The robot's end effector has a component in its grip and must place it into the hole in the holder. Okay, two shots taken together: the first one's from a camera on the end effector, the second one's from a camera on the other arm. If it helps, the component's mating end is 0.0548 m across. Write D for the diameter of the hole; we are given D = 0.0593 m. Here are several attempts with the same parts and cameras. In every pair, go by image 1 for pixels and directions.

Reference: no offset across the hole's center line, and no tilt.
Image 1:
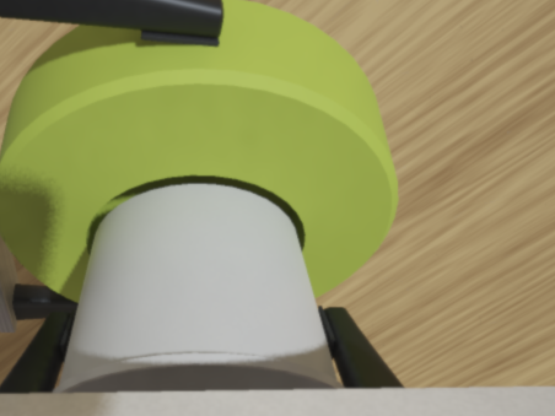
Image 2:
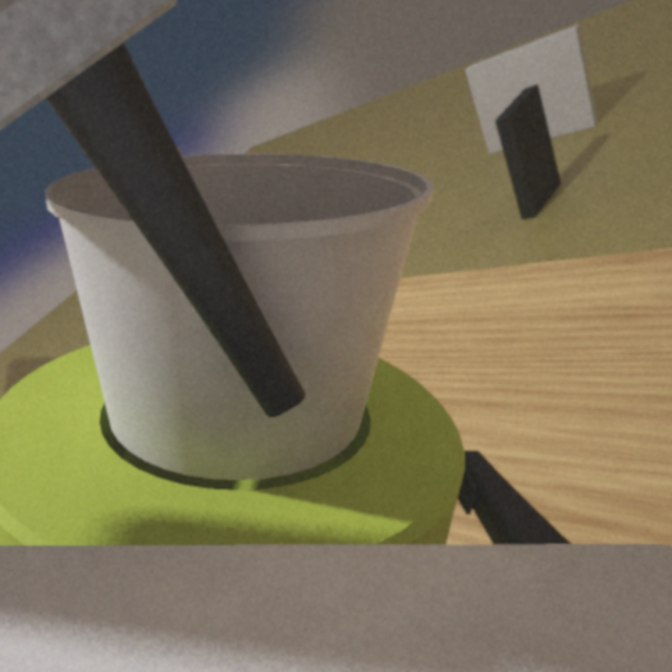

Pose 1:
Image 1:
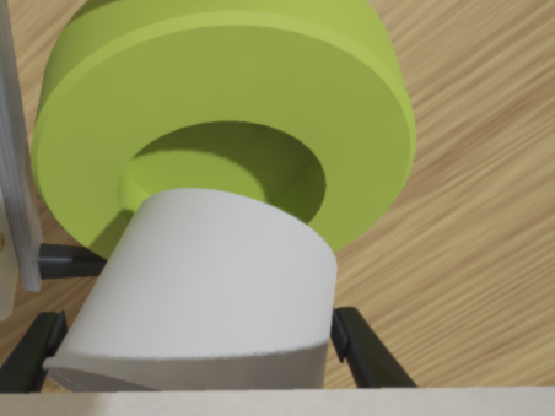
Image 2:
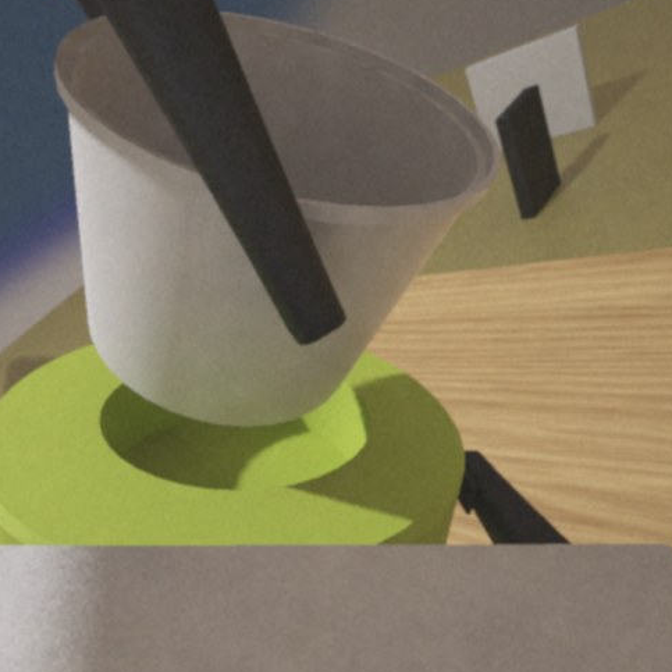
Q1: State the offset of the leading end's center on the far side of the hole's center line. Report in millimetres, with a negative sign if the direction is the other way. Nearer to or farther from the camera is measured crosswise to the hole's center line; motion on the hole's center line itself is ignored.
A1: -2

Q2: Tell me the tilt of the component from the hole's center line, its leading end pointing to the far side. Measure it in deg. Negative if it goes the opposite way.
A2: -7.6

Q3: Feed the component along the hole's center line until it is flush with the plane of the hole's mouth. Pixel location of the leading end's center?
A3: (229, 194)

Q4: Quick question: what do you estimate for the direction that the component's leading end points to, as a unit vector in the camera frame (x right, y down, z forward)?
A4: [0.31, -0.89, 0.33]

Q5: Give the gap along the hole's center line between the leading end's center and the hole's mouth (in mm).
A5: 19

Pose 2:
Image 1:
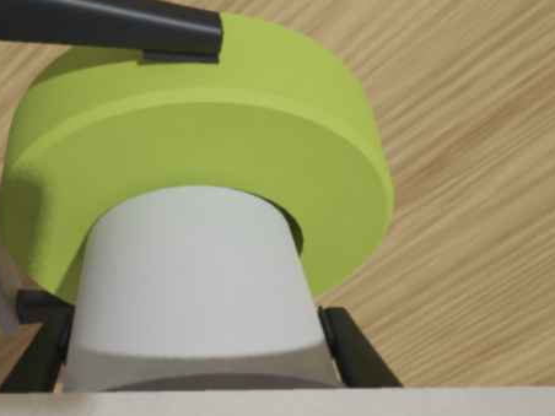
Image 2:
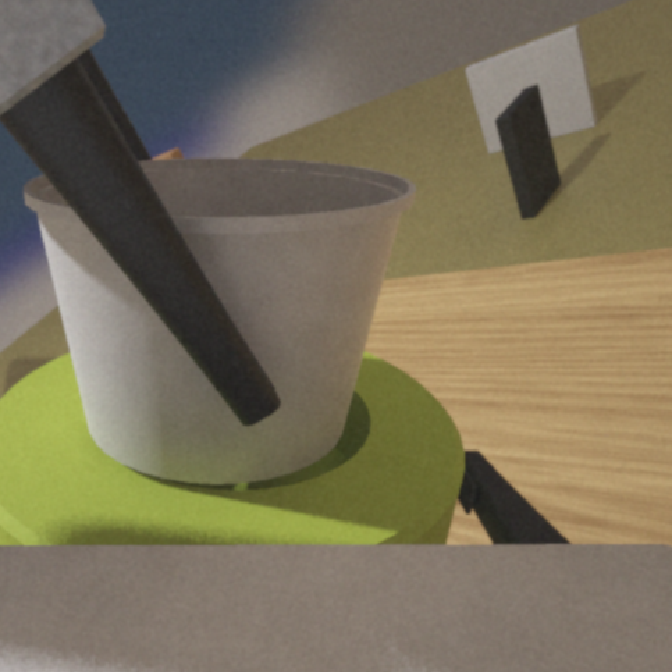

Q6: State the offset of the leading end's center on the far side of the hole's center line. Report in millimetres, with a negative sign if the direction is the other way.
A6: -5

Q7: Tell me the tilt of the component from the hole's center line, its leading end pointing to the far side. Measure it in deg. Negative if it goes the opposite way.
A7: -1.3

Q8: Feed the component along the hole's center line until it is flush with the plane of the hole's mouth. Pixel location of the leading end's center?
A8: (188, 246)

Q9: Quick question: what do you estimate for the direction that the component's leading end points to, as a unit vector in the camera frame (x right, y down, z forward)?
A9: [-0.06, -0.89, 0.46]

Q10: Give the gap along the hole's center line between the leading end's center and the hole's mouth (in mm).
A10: 1

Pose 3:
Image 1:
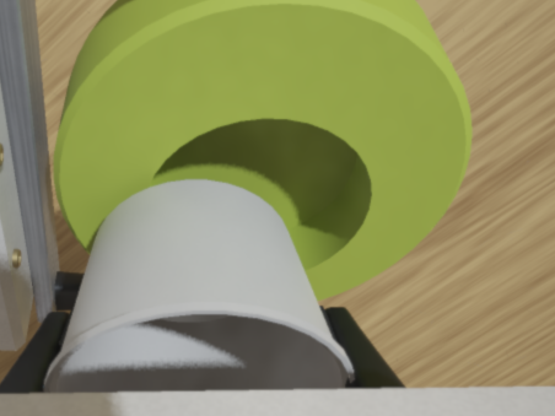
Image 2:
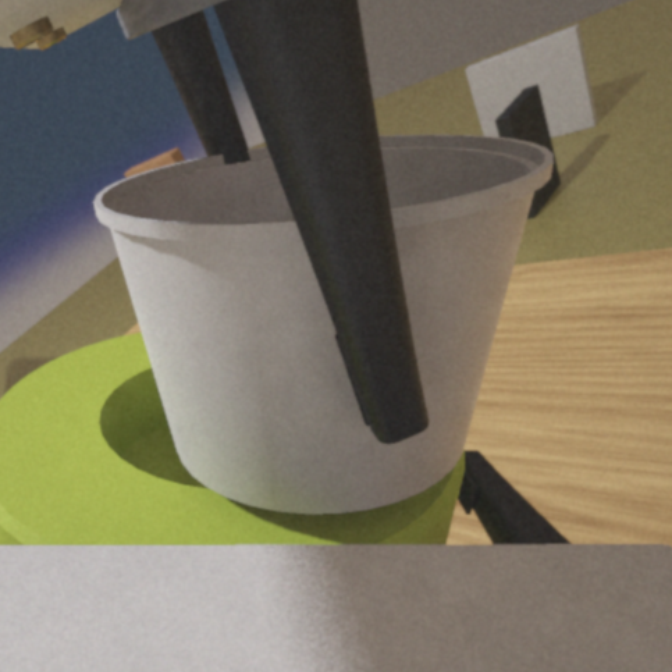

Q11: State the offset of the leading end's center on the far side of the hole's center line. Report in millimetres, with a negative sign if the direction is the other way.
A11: 12

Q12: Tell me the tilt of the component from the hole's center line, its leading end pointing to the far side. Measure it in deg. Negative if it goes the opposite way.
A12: 5.1

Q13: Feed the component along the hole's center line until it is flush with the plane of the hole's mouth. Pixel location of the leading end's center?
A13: (191, 247)

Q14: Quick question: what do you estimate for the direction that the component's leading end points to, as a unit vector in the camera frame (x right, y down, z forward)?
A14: [-0.02, -0.75, 0.67]

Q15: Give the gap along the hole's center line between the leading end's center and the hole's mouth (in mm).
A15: 5

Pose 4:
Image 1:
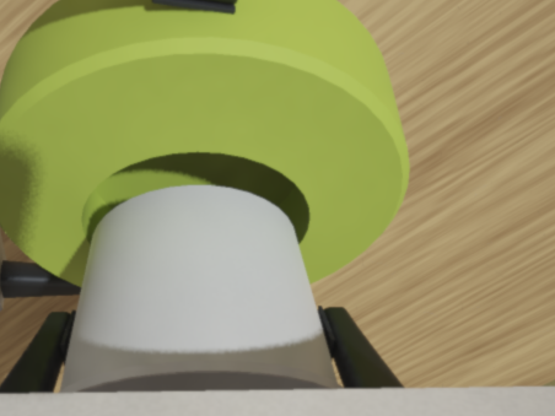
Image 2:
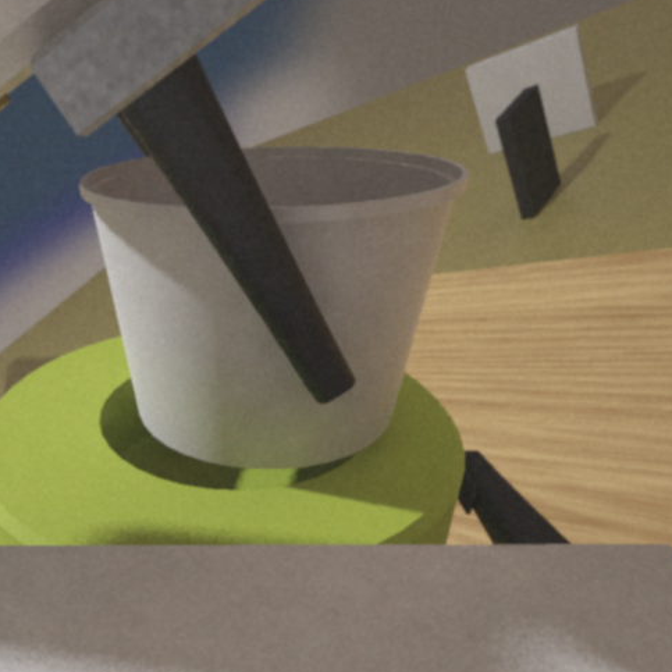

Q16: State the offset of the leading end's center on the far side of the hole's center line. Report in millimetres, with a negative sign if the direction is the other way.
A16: 7

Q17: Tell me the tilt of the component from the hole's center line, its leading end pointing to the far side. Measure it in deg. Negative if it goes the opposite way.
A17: 0.6

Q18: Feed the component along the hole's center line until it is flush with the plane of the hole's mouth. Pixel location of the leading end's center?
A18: (193, 243)

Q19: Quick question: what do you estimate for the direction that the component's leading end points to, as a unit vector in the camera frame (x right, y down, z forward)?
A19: [-0.02, -0.88, 0.47]

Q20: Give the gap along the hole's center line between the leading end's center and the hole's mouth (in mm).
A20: 2
